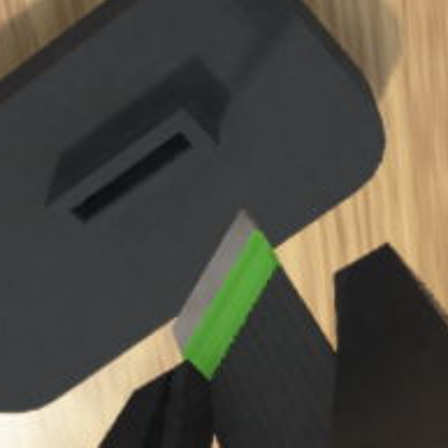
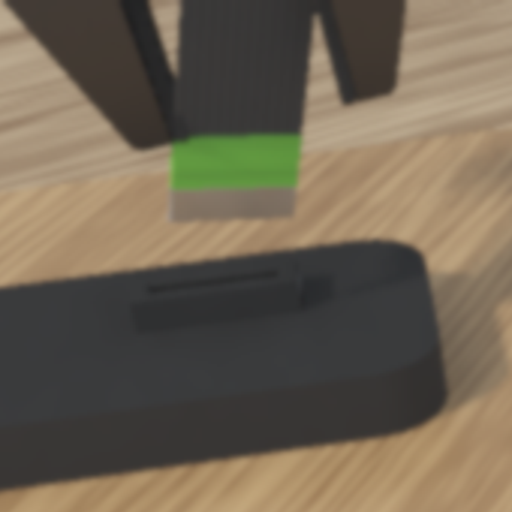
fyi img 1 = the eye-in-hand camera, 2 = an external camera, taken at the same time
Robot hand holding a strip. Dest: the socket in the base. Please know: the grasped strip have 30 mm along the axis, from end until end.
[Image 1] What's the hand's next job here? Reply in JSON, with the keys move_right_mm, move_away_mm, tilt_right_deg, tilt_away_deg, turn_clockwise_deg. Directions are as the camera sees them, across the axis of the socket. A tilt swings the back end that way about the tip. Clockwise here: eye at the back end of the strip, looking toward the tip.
{"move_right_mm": -8.9, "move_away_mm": -3.2, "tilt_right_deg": -16, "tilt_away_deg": 6, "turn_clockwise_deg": 18}
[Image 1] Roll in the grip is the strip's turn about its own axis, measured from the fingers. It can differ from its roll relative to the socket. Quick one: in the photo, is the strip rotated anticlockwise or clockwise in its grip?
It's rotated anticlockwise in its grip.
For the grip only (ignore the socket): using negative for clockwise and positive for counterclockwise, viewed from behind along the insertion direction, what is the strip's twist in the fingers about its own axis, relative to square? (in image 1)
16.7°
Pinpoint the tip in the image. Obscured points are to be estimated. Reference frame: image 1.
(209, 269)
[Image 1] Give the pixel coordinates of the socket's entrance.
(131, 178)
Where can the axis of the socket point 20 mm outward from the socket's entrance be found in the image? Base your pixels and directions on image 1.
(115, 311)
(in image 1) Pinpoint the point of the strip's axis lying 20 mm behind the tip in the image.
(280, 410)
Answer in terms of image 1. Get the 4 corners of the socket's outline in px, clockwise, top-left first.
(72, 210), (179, 132), (191, 145), (84, 222)
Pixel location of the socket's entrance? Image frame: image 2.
(213, 279)
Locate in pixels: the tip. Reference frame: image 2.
(231, 218)
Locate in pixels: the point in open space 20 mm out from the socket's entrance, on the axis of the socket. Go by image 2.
(174, 114)
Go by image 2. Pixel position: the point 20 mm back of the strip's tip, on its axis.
(245, 44)
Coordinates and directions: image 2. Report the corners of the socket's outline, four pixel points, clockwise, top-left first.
(149, 284), (278, 267), (278, 275), (148, 292)
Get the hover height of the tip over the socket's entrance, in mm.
10.8 mm
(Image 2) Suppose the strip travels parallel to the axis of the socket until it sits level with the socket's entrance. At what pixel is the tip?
(251, 306)
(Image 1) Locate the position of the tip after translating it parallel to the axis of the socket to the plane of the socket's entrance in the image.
(208, 203)
